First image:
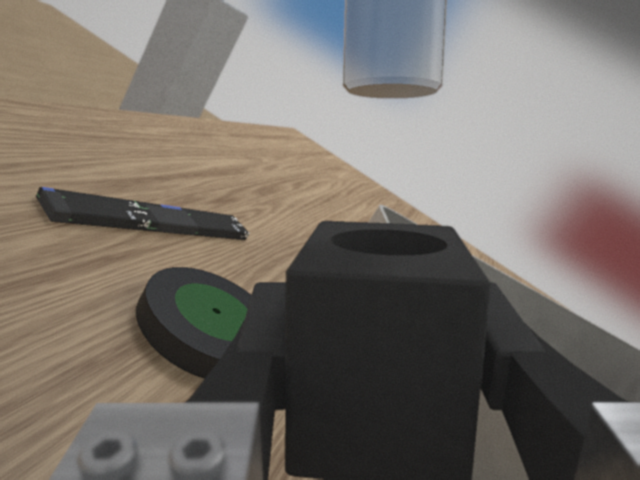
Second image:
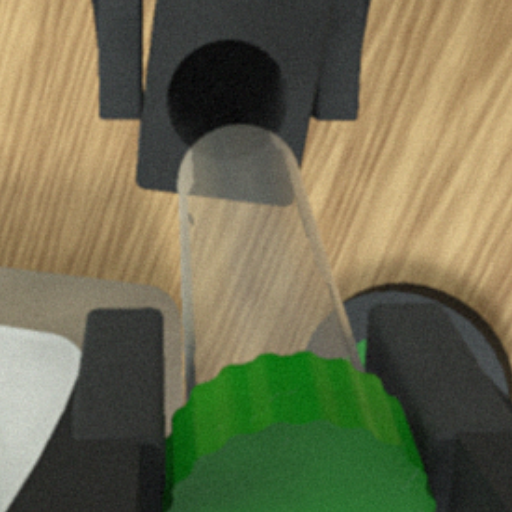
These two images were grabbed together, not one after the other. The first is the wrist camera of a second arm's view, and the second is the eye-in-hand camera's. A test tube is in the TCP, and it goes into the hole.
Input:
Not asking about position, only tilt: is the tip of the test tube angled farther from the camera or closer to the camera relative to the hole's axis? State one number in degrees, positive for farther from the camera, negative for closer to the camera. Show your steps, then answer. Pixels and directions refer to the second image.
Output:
Tip at [238, 179]
50 mm back along its center line: [272, 376]
If it were straight, that would be at [277, 335]
The difference has a component of 39.9 px farther from the camera
At about 8.52 px/mm, that's 39.9 / 8.52 = 4.7 mm
Its rear end leans asin(4.7 / 50) = 5° that way, so its tip points closer to the camera
Final answer: -5
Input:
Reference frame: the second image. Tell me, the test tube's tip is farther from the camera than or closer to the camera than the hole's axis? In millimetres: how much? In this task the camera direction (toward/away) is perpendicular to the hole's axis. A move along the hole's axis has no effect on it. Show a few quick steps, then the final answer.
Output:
The second image: tip at [238, 179], hole at [227, 100]
The first image: tip at [391, 91], hole at [388, 240]
Let g be the gap along the axis, d the offset away from the second image's camera, and s the offset to the right in the second image
s ≈ -1.7 mm
In the second image it looks 11.7 mm out along the axis: 0.25 g + 0.97 d + 0.02 s = 11.7
In the first image it looks 27.6 mm out along the axis: 0.98 g + 0.2 d - 0.09 s = 27.6
Solving: g = 27.0 mm, d = 5.1 mm
Final answer: 5.1 mm farther
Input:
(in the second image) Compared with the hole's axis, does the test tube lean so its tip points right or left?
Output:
Right
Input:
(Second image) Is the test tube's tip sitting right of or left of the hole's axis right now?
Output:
Left
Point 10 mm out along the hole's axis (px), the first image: [390, 187]
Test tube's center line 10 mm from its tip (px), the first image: [393, 35]
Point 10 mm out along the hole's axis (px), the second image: [231, 115]
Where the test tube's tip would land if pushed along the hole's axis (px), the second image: [226, 131]
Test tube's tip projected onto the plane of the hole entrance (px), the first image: [385, 234]
